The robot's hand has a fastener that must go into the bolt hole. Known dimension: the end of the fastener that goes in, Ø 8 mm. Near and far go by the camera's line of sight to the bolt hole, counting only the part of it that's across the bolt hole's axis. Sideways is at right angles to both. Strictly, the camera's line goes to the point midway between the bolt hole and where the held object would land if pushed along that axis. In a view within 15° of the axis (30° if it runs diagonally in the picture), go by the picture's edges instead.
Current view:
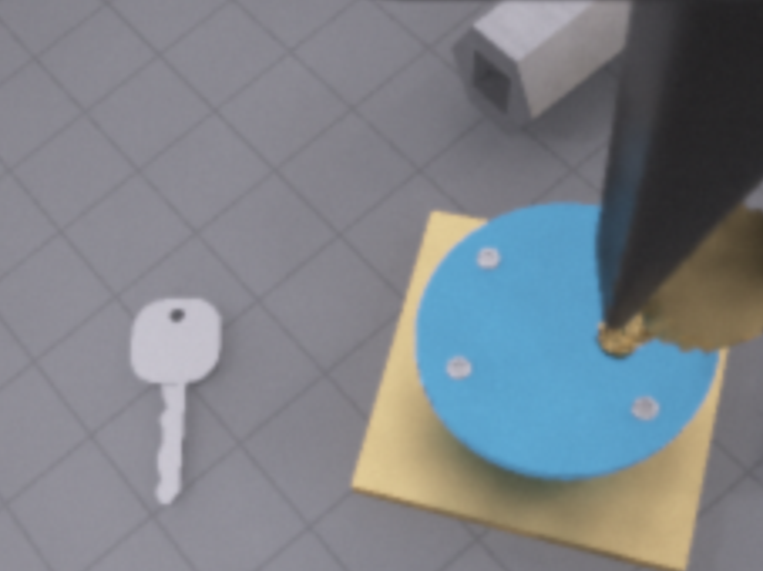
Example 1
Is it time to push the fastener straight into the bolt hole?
Not yet. Swing the fastener's rear end 12° to the left and 10° further from the camera, pivoting on its tip. Shift the fastener 1 mm to the right and 8 mm further from the camera. Then push it straight in.
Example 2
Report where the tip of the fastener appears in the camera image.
(618, 332)
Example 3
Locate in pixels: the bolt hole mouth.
(619, 338)
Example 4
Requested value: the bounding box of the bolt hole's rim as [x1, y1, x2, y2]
[597, 320, 640, 357]
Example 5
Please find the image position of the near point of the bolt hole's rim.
(610, 355)
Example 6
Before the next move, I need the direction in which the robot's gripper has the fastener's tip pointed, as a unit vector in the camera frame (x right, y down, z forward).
[0.05, 0.04, 1.00]
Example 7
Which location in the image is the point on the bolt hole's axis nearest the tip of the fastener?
(640, 297)
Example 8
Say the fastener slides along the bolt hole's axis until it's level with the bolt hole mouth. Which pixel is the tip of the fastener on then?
(599, 371)
